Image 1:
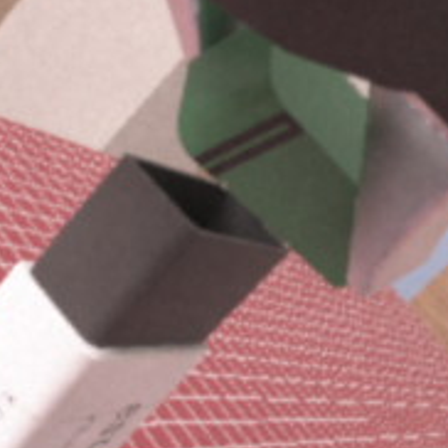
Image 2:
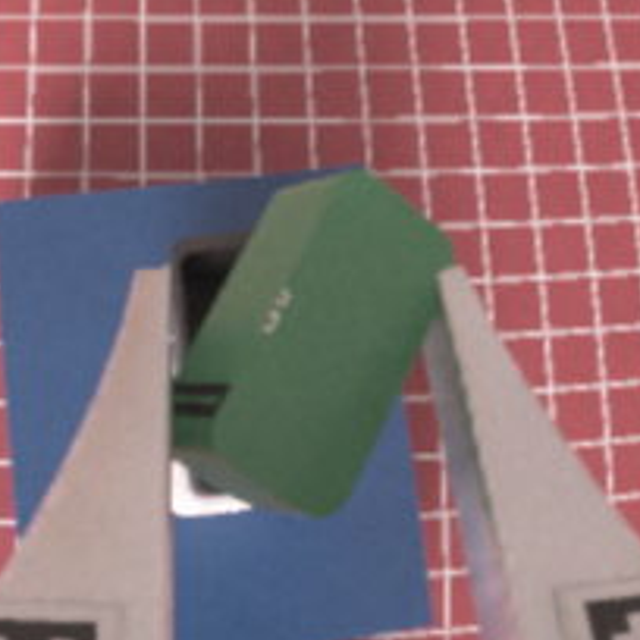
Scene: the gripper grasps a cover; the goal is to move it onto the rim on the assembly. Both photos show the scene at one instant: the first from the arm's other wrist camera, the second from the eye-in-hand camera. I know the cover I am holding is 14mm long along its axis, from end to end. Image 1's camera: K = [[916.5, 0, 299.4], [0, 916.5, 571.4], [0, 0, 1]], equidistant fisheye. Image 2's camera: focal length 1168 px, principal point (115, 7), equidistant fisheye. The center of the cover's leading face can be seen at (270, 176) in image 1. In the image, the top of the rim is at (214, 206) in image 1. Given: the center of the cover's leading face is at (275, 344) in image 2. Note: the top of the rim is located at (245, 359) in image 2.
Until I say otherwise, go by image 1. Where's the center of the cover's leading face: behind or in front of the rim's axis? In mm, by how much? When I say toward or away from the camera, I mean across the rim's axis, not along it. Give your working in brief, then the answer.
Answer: Bottom at (270, 176), rim at (214, 206)
Gap along the axis ≈ 8.7 mm
Pushed straight on, it lands at (227, 220)
Its miss has a component of 1.6 px toward the viewer
Scale that way ≈ 1.55 px/mm
Offset = 1.6 / 1.55 = 1.0 mm
=> 1.0 mm in front

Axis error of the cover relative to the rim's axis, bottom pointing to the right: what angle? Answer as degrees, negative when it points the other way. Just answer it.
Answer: -18

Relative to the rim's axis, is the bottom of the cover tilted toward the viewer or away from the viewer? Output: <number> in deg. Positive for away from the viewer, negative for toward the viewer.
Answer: 20

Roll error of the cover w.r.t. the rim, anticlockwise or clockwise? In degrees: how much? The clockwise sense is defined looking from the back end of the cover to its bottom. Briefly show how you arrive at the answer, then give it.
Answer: Across its bottom, its midline runs from (180, 92) to (345, 249)
Matched to the rim, that would run from (189, 167) to (333, 183)
So it's rolled about 36° clockwise
=> 36° clockwise

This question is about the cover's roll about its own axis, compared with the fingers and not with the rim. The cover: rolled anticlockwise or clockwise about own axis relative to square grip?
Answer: clockwise
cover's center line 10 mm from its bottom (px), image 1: (330, 148)
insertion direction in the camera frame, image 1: [-0.69, 0.59, 0.42]
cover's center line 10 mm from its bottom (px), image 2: (321, 342)
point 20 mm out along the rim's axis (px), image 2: (261, 333)
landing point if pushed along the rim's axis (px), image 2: (267, 355)

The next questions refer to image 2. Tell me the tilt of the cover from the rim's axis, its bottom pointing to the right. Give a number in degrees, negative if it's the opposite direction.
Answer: -25

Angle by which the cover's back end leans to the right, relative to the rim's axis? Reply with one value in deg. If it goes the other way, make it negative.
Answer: 25
